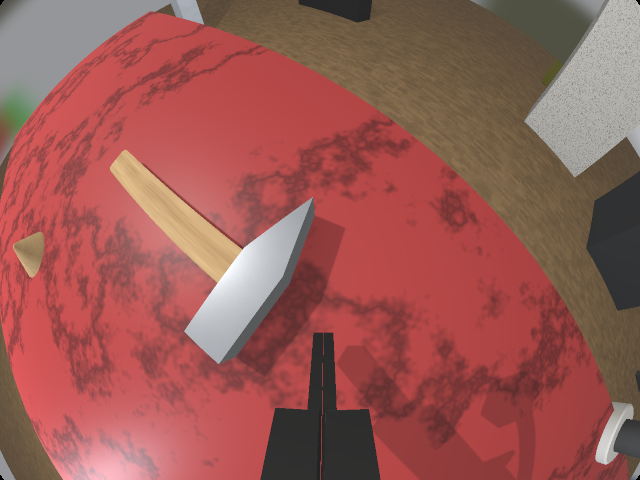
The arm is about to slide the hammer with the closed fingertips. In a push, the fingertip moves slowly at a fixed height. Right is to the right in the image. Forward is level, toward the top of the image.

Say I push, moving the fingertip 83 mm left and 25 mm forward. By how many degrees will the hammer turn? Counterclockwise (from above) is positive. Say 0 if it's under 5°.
-38
